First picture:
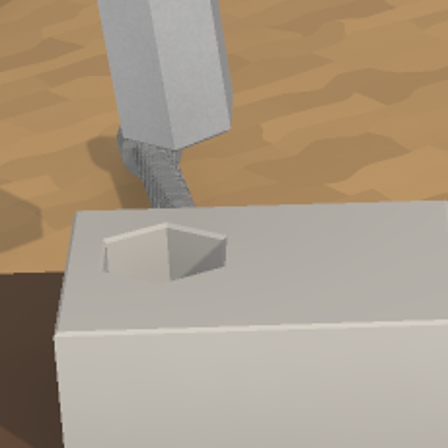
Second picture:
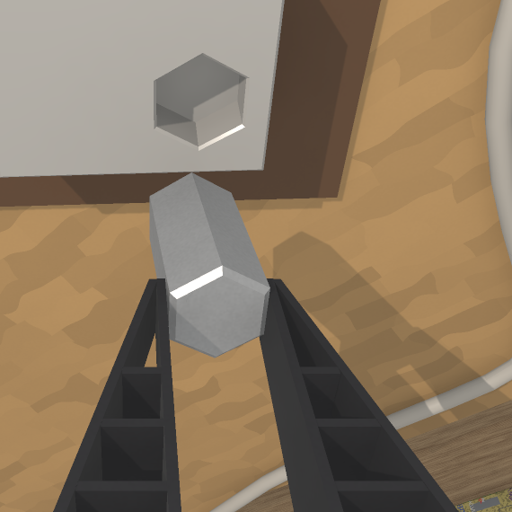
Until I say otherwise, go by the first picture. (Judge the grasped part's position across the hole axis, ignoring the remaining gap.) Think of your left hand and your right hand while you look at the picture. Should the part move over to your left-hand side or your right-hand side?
It should move over to the left-hand side.
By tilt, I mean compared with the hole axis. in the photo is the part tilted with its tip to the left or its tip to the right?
right
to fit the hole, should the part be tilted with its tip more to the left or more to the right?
left
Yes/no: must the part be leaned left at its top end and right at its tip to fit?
no
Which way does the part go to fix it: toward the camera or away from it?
Toward the camera, 18.2 mm.
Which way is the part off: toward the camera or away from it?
Away from the camera, 18.2 mm.
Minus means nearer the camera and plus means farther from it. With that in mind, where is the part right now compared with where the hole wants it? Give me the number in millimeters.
+18.2 mm
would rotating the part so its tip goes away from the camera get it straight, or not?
no
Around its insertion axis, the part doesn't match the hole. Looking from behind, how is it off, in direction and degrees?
Clockwise by 2°
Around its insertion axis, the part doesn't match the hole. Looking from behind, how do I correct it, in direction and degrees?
Counter-clockwise by 2°
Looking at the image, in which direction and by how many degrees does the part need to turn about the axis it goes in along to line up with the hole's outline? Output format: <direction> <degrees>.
counterclockwise 2
